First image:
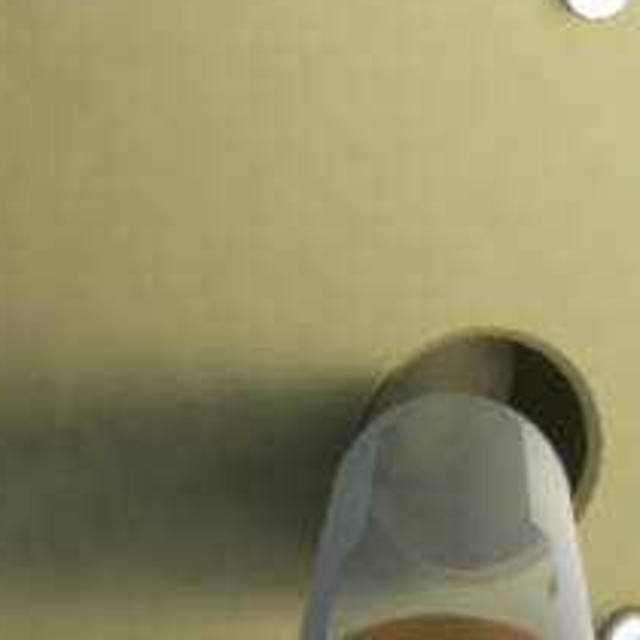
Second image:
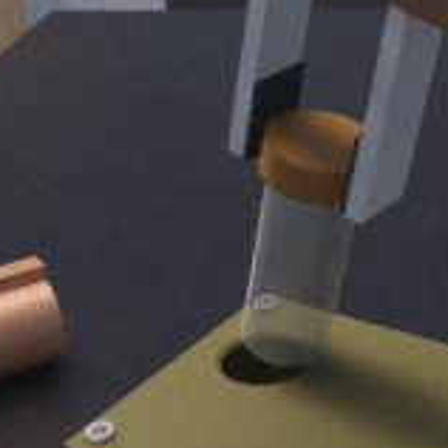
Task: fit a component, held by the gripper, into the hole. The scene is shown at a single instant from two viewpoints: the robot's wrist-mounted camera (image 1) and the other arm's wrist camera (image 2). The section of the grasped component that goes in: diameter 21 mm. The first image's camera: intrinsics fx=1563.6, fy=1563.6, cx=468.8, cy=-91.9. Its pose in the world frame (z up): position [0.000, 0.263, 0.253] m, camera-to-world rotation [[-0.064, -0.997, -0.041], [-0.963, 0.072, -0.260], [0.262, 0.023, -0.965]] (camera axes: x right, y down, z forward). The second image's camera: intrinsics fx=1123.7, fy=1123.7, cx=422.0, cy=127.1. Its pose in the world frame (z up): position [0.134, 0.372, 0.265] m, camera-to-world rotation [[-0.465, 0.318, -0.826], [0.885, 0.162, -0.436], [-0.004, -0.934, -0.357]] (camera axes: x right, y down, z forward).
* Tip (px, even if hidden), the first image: (450, 508)
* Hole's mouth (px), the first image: (479, 456)
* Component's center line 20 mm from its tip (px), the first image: (447, 611)
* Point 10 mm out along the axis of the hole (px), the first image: (511, 499)
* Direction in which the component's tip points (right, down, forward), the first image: [0.00, 0.00, 1.00]
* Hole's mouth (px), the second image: (265, 357)
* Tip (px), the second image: (284, 338)
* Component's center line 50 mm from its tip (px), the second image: (317, 166)
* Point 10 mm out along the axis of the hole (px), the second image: (263, 321)
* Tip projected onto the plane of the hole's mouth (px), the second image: (285, 357)
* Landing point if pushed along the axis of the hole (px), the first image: (436, 486)
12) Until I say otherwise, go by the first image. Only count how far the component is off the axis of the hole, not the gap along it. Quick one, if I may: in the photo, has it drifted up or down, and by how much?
Down, 2.3 mm
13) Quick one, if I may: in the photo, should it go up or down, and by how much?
Up, 2.3 mm
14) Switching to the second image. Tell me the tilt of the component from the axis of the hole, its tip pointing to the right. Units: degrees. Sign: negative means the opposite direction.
-11
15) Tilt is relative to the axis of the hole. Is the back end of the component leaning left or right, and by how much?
Right, 11°
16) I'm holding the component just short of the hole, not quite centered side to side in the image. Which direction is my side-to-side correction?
Leftward.
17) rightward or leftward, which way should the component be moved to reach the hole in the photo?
leftward
